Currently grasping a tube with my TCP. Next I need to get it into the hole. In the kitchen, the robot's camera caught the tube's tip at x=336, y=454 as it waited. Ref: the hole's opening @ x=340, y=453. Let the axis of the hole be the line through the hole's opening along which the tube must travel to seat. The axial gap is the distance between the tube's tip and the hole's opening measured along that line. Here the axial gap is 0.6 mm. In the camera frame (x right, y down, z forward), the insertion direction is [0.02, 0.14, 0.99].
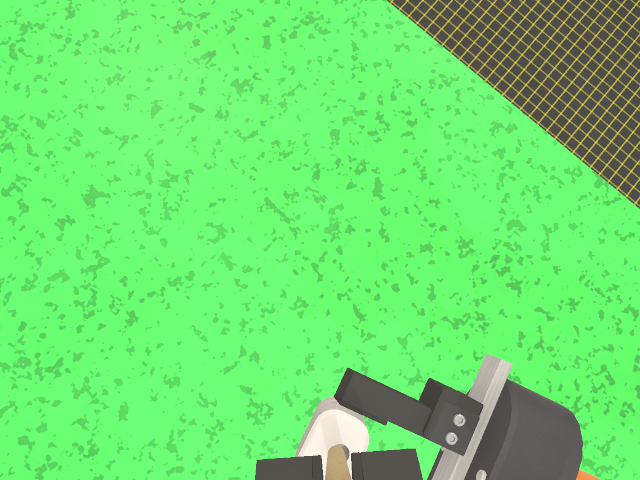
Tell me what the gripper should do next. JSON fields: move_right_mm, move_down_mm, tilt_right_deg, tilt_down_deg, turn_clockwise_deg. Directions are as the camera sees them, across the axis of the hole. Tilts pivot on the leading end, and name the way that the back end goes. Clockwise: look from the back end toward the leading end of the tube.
{"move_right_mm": 1.6, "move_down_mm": -0.1, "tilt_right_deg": 0, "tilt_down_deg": 9, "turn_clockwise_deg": 0}

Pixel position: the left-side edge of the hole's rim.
x=330, y=453

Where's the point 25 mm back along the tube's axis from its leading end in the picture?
x=336, y=460

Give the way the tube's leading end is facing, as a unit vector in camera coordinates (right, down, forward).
[0.02, 0.29, 0.96]

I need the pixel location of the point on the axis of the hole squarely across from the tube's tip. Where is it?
x=340, y=454

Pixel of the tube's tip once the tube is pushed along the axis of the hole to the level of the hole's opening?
x=336, y=454
